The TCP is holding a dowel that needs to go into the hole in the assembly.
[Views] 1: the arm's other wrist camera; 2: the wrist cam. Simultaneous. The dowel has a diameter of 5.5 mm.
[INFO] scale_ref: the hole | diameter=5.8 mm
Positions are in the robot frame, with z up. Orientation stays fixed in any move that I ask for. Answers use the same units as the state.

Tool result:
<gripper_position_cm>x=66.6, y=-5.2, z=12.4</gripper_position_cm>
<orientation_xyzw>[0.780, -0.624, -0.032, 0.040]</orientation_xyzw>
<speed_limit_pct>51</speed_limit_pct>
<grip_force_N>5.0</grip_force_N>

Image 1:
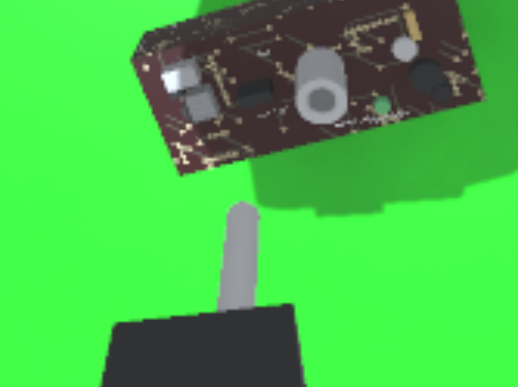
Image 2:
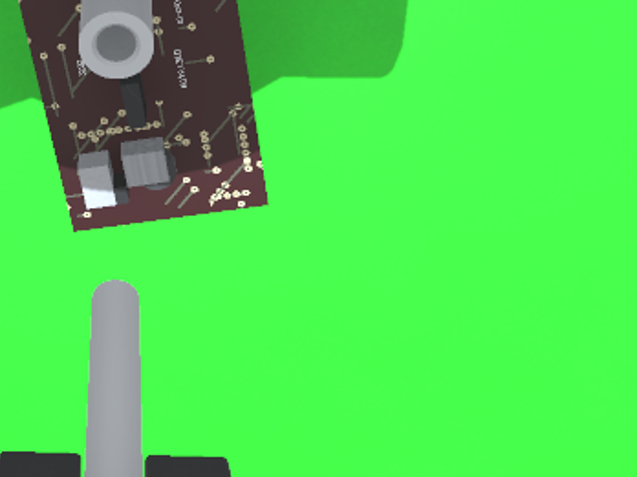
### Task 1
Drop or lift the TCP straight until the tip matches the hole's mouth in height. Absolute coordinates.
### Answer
x=66.6, y=-5.2, z=8.8
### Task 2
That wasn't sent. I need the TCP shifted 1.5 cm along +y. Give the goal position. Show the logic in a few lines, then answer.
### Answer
Now at x=66.6, y=-5.2, z=12.4
Move by x=0.0, y=1.5, z=0.0
x: 66.6 + 0.0 = 66.6
y: -5.2 + 1.5 = -3.7
z: 12.4 + 0.0 = 12.4
So: x=66.6, y=-3.7, z=12.4
